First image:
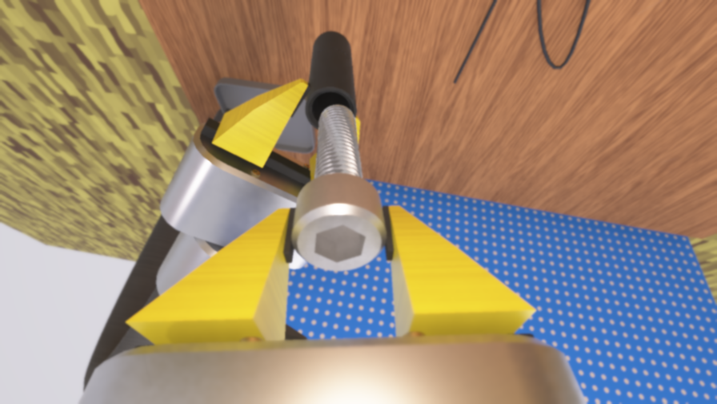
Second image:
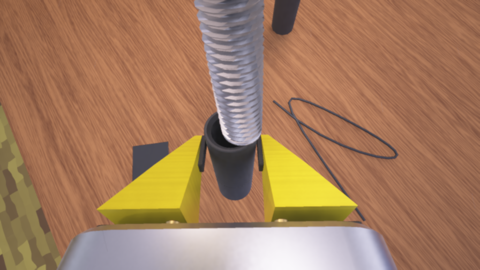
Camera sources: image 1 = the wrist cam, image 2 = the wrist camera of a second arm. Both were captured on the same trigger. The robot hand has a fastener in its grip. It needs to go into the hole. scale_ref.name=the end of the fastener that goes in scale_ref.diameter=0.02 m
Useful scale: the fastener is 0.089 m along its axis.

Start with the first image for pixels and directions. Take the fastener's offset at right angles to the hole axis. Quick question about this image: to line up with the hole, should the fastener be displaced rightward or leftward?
It should be displaced leftward.
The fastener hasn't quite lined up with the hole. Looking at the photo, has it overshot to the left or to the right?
It has overshot to the right.
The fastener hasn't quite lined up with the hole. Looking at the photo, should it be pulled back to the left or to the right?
It should be pulled back to the left.
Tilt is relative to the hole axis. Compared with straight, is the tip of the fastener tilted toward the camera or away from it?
The tip is tilted 6° away from the camera.
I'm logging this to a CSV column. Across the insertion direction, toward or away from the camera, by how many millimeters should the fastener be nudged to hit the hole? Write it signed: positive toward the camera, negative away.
4.9
